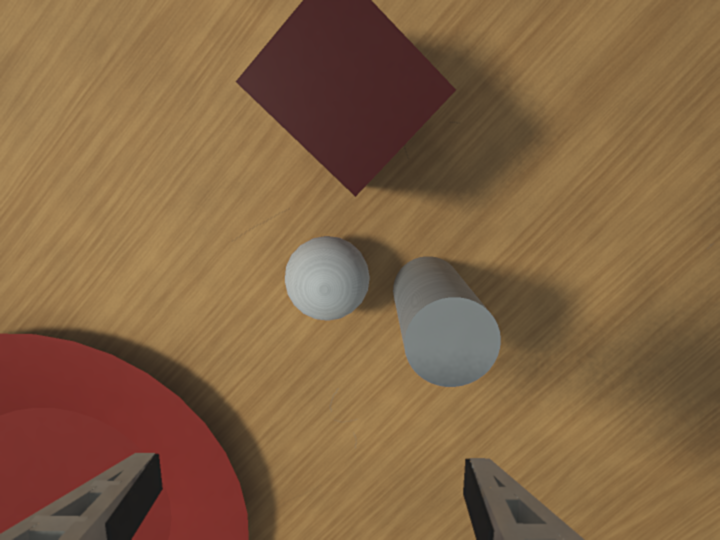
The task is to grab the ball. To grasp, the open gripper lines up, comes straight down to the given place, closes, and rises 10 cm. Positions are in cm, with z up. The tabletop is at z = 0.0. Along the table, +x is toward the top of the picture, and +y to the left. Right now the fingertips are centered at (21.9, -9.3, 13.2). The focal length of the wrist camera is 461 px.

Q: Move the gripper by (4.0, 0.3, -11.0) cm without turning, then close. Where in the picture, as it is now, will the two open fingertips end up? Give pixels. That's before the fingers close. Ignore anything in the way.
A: (253, 227) and (409, 228)

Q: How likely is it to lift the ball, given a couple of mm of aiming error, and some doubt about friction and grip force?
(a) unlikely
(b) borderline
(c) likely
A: a

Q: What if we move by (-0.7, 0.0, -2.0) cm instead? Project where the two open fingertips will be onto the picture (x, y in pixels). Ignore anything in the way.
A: (194, 445) and (447, 449)

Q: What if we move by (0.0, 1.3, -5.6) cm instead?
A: (195, 364) and (393, 367)

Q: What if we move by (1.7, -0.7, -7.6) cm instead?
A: (262, 300) and (444, 302)

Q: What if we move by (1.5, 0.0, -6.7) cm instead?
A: (237, 313) and (427, 315)

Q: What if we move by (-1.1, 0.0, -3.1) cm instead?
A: (209, 435) and (440, 438)

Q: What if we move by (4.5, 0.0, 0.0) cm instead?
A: (139, 281) and (475, 285)

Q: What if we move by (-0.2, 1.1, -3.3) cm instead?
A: (174, 403) and (404, 406)
